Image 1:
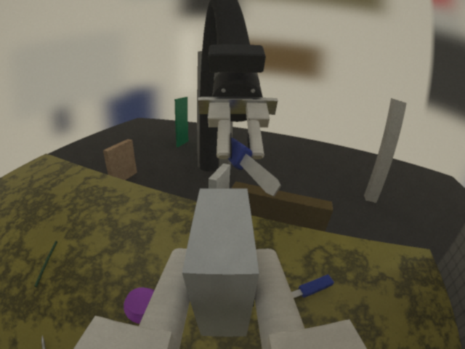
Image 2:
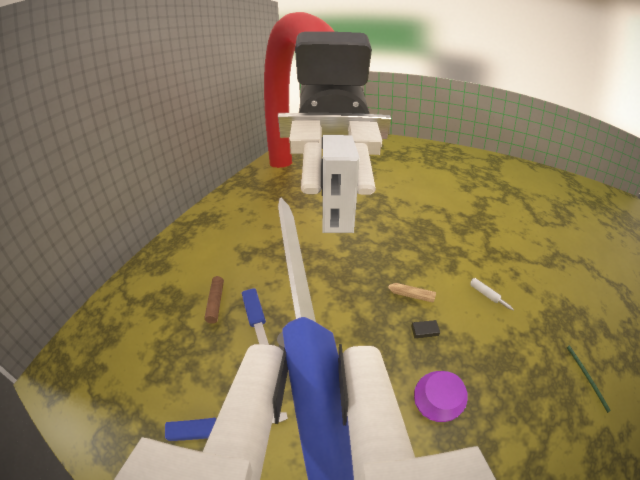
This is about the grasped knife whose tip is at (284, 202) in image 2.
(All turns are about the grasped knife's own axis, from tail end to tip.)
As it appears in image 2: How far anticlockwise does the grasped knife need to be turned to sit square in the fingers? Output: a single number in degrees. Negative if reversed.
-31

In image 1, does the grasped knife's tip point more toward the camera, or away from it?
Toward

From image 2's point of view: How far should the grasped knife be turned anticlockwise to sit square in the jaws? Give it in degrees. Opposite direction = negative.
-31

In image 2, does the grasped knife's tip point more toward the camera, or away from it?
Away

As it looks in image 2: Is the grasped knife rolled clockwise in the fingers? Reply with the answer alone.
No

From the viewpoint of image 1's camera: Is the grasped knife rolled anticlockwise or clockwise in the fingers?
Clockwise
